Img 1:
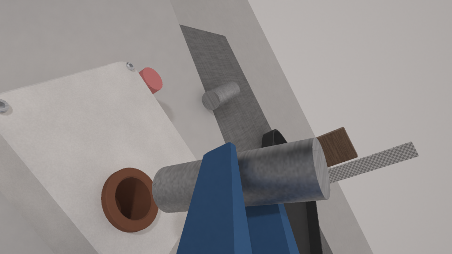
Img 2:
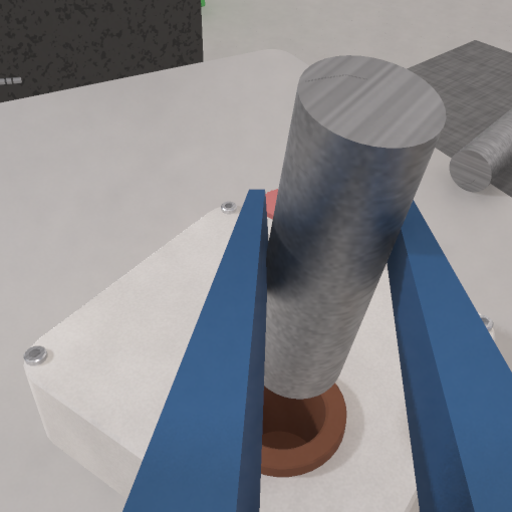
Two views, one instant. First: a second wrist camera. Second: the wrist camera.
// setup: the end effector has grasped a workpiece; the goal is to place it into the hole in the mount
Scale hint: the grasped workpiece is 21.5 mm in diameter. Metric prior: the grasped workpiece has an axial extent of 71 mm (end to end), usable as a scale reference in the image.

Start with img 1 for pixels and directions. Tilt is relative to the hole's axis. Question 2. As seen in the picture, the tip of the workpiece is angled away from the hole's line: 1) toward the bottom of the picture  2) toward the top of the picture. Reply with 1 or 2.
2

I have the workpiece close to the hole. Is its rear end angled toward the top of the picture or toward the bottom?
Bottom

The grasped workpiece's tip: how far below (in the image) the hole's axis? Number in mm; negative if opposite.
+2.6

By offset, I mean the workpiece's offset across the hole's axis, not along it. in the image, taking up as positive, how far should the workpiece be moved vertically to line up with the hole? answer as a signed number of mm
+2.6 mm
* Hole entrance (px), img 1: (135, 197)
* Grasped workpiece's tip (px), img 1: (168, 189)
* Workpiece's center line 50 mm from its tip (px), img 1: (266, 175)
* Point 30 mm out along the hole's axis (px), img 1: (177, 179)
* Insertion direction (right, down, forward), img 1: [-0.80, 0.40, 0.45]
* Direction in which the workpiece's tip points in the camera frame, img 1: [-0.85, 0.22, 0.48]
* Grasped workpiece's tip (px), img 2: (296, 354)
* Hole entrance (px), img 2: (282, 408)
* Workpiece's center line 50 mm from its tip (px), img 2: (342, 199)
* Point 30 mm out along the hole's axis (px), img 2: (288, 325)
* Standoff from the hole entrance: 22.4 mm
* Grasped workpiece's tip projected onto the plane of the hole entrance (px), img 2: (291, 413)
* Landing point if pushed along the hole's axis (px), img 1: (138, 201)

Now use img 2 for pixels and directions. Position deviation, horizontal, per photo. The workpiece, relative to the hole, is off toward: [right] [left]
Right

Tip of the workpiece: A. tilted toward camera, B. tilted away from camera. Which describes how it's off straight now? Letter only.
B
